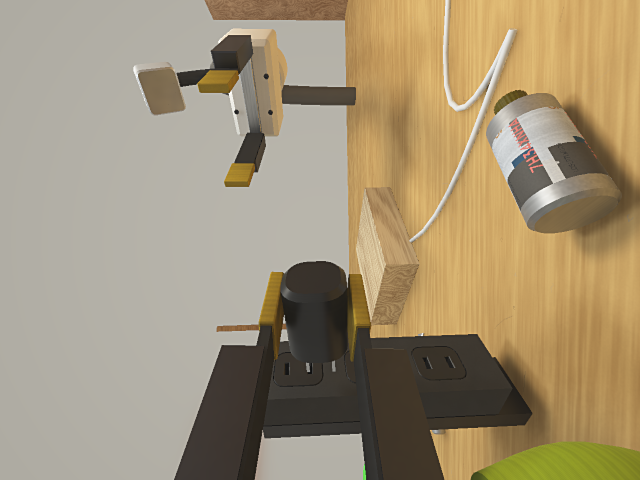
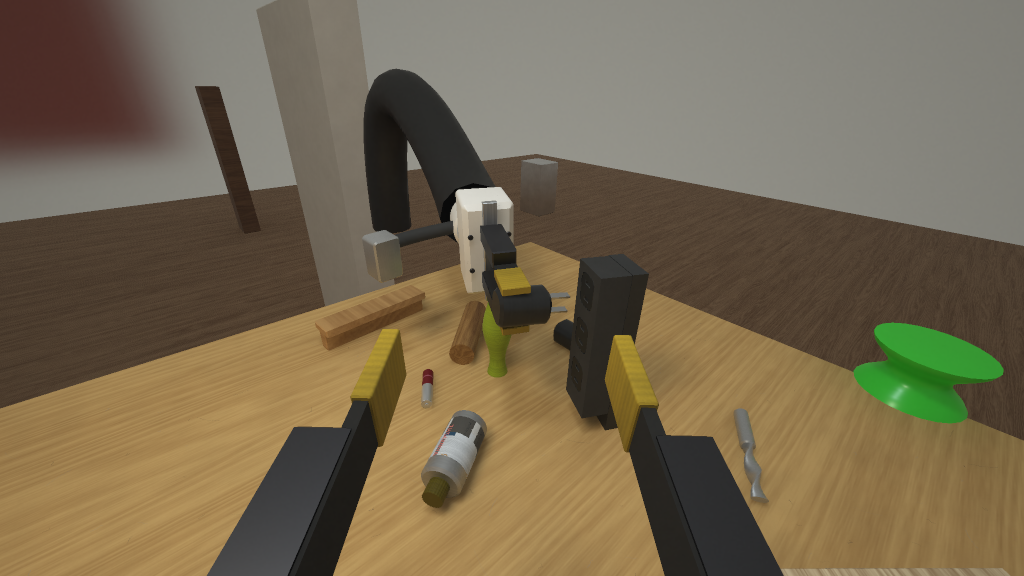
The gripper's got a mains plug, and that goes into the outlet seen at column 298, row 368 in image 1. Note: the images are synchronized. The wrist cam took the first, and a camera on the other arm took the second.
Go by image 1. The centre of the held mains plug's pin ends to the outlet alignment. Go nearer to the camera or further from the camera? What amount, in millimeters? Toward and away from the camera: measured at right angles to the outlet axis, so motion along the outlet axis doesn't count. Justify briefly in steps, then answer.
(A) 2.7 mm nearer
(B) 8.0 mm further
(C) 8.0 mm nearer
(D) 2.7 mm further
Image 1: tip at (321, 366), outlet at (298, 368)
Image 2: tip at (567, 302), outlet at (586, 291)
Let g be the gap along the axis, d the offset away from image 1's camera, and s the offset to the right in image 1
s ≈ 12.0 mm
In image 1 it looks -0.5 mm out along the axis: 0.59 g + 0.81 d - 0.05 s = -0.5
In image 2 it looks 15.3 mm out along the axis: 0.91 g - 0.35 d + 0.2 s = 15.3
Solving: g = 11.1 mm, d = -8.0 mm
=> B
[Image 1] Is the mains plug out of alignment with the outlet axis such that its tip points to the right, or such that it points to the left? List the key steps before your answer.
Tip at (321, 366)
50 mm back along its center line: (314, 289)
If it were straight, that would be at (321, 290)
The difference has a component of 6.8 px to the left
At about 2.36 px/mm, that's 6.8 / 2.36 = 2.9 mm
Its back end leans asin(2.9 / 50) = 3° that way, so its tip points to the right
=> right
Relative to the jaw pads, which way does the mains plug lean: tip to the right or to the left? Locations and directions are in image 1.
right
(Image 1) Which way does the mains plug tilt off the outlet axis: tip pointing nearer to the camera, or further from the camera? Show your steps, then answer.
If it were straight, the mains plug would be seen about 36° from end-on
It's seen about 37° from end-on
Its back end leans 37 - 36 = 1° further from the camera, so its tip points nearer to the camera
=> nearer
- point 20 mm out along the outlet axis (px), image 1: (297, 343)
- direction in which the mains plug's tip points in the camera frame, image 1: [0.06, 0.87, 0.49]
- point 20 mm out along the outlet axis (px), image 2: (561, 294)
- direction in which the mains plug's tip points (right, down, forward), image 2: [0.96, -0.06, 0.28]
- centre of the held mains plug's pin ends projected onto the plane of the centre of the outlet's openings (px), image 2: (580, 300)
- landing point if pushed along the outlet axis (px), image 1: (321, 380)
